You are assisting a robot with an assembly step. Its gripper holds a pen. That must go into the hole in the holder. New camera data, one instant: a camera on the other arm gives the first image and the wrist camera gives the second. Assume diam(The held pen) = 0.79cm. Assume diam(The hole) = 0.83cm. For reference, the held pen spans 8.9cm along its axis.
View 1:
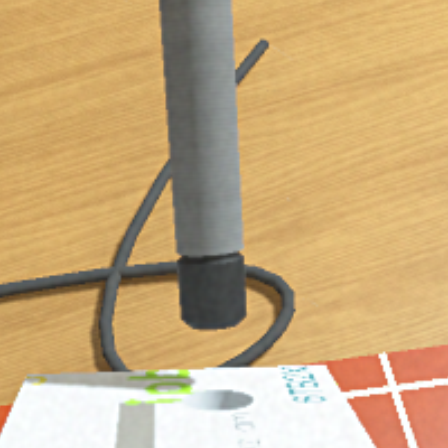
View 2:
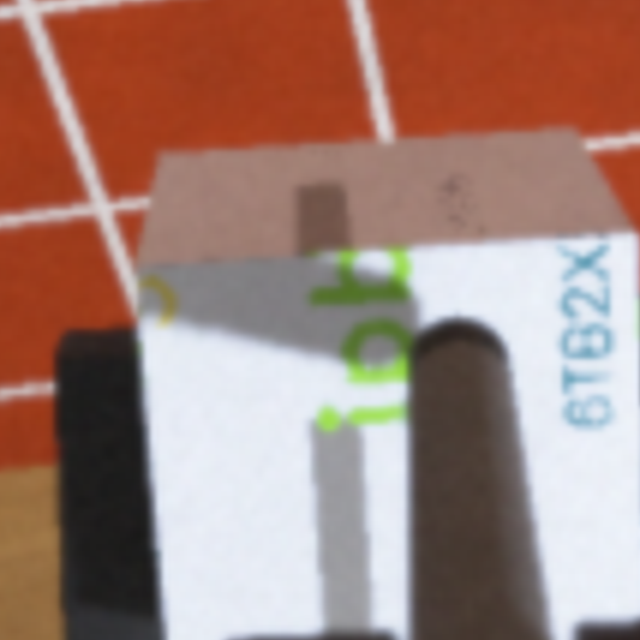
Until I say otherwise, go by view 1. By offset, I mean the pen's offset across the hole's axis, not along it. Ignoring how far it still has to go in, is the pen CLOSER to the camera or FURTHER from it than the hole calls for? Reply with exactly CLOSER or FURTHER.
FURTHER

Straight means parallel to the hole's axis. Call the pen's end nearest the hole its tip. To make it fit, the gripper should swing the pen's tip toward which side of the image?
Left

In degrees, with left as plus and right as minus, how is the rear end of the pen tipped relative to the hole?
+3°
